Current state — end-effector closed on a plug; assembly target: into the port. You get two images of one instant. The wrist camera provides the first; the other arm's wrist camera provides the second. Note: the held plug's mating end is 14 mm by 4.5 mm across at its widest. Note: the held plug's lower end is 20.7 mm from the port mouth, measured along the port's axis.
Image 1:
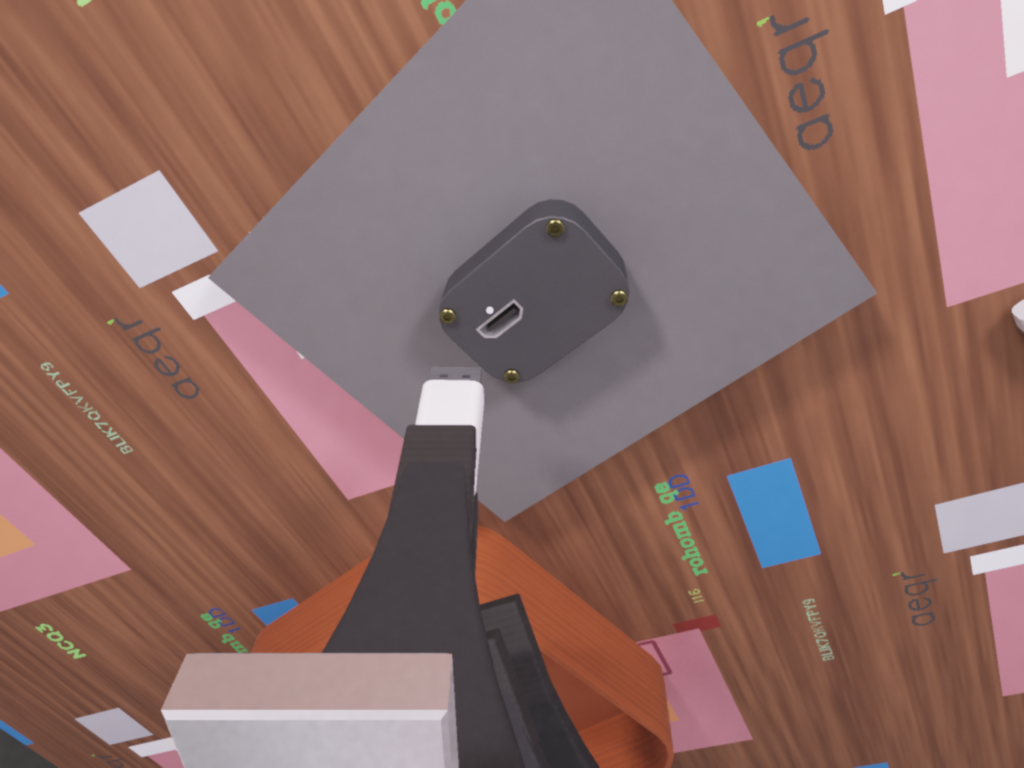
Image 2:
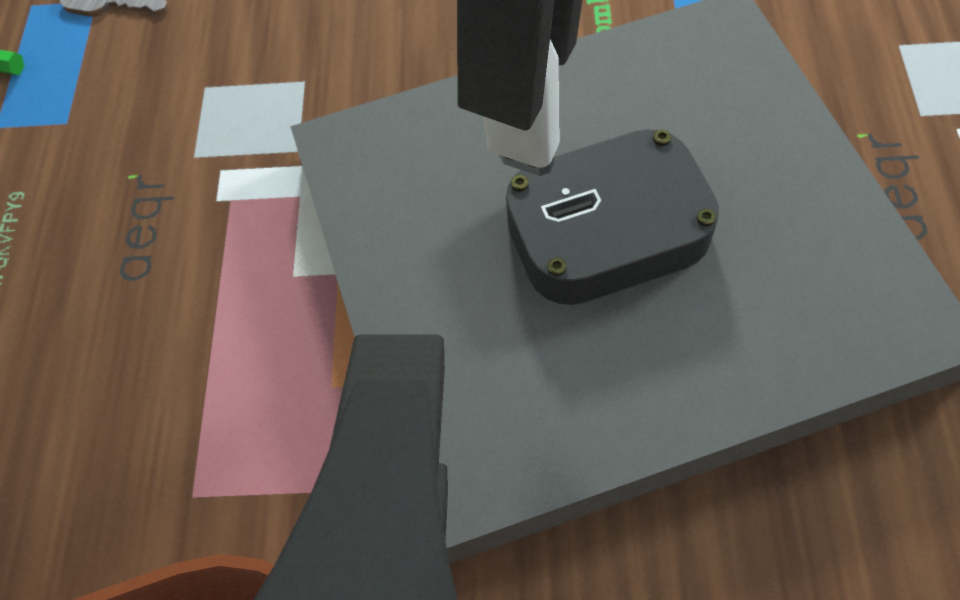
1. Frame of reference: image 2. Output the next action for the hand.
Swing the plug's rear end 6.2° away from the camera, pivoting on its tip. Turn it 42.6° counterclockwise, as seen from its rear end. Move the plug 12.4 mm right and 0.8 mm away from the camera. Then push it straight in.
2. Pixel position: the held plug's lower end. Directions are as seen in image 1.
(456, 372)
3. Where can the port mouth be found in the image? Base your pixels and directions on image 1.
(501, 321)
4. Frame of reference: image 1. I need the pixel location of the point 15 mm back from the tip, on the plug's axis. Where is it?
(451, 408)
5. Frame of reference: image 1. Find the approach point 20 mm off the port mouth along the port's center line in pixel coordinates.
(496, 356)
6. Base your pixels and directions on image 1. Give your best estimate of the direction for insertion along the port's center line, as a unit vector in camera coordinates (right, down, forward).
[0.06, -0.57, 0.82]
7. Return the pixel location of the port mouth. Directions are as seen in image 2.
(572, 206)
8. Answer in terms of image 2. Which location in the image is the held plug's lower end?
(524, 163)
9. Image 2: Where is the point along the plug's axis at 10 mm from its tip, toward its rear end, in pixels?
(523, 141)
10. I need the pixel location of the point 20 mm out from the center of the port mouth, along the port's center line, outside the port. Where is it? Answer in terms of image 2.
(574, 161)
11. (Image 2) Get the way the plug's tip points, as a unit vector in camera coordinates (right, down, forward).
[0.08, 0.36, 0.93]
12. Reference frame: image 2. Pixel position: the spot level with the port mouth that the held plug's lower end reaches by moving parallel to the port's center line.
(526, 209)
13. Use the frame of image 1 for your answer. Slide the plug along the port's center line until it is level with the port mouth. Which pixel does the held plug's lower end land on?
(465, 335)
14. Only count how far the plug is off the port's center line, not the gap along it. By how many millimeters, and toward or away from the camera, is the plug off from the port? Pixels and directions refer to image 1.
7.2 mm away from the camera.
